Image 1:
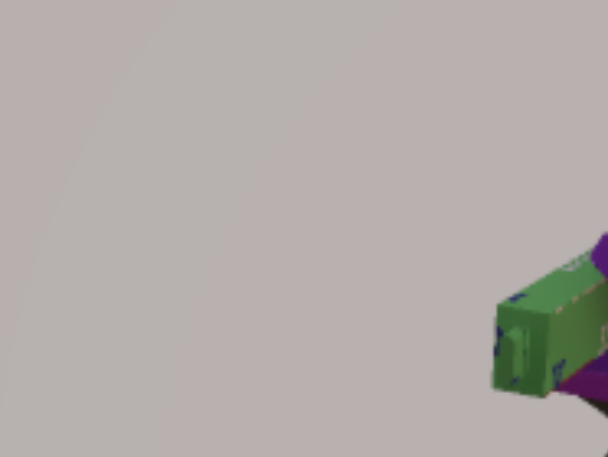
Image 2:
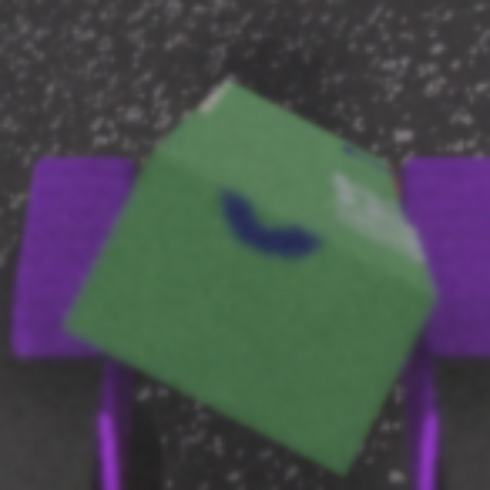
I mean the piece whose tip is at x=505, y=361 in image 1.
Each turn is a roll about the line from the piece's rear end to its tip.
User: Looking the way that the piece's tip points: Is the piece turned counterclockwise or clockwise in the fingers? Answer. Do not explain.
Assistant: Clockwise
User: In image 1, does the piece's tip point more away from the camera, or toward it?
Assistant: Toward
